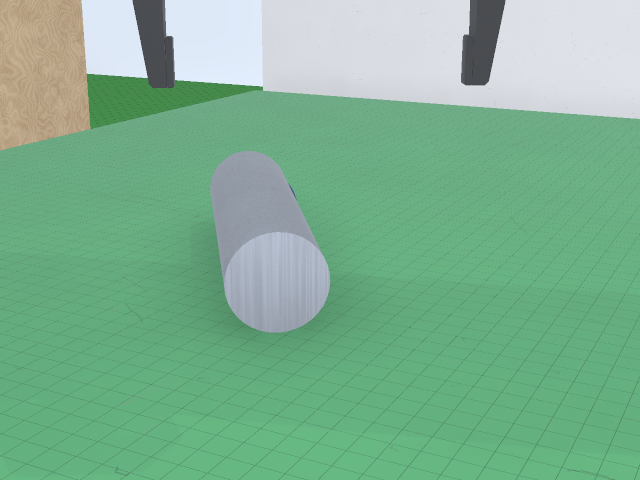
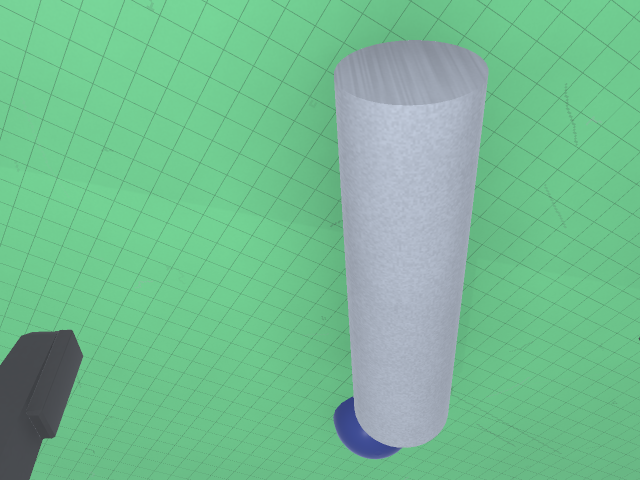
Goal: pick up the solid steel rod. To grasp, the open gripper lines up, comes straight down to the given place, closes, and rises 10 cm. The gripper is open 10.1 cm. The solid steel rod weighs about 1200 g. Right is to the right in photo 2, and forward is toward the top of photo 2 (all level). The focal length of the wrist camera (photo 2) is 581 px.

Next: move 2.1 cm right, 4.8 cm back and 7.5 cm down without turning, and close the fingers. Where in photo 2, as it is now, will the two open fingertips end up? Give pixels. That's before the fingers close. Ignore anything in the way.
(245, 258) and (549, 250)

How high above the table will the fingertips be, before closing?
0.9 cm

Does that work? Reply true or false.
true
